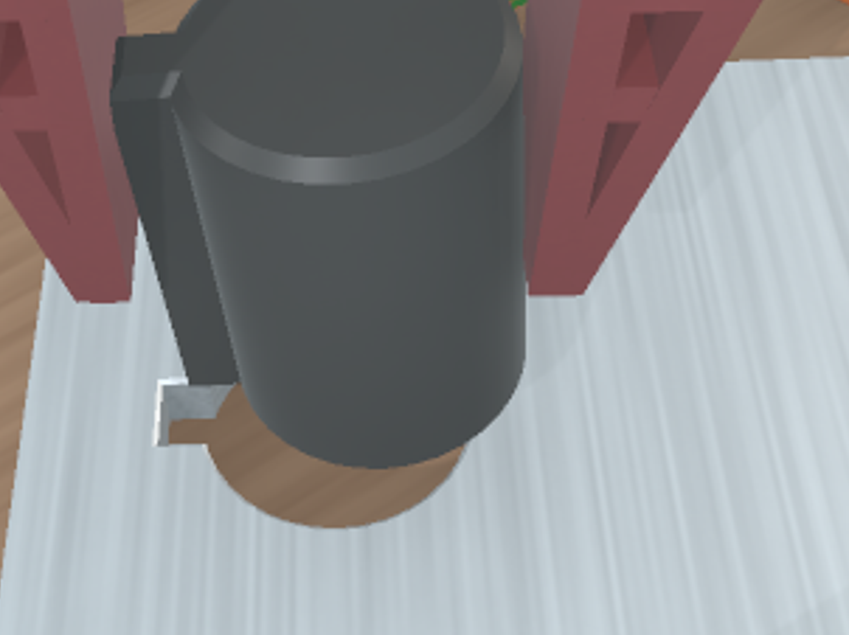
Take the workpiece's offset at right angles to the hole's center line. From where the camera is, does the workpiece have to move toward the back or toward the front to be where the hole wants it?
back
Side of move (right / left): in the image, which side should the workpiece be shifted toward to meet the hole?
Left
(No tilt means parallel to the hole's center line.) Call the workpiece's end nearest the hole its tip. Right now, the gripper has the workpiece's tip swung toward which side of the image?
Right
